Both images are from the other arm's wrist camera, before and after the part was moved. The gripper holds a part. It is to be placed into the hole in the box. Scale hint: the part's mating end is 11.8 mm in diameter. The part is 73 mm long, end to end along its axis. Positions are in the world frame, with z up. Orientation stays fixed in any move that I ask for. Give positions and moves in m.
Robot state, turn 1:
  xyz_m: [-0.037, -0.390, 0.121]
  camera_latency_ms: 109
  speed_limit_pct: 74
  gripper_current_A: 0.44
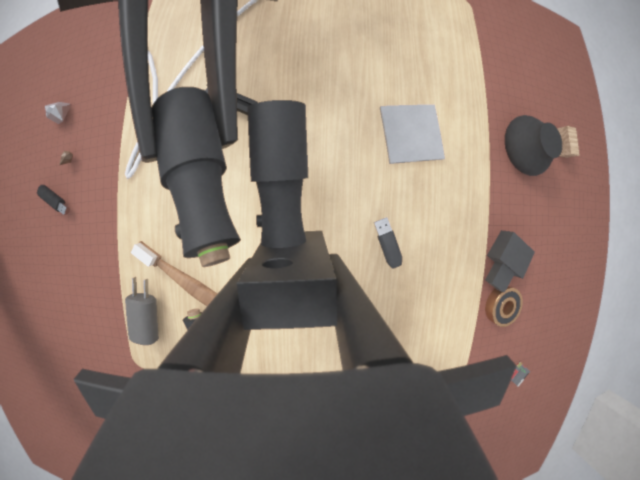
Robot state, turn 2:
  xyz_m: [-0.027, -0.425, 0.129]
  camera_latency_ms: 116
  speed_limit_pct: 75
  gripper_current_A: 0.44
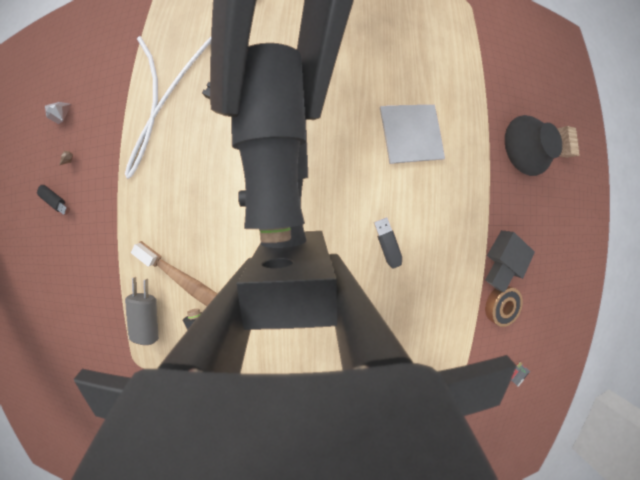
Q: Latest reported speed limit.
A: 75%

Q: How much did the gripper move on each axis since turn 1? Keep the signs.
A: [0.010, -0.035, 0.008]

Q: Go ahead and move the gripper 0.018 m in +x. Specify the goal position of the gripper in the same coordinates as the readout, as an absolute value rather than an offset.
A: [-0.009, -0.425, 0.129]
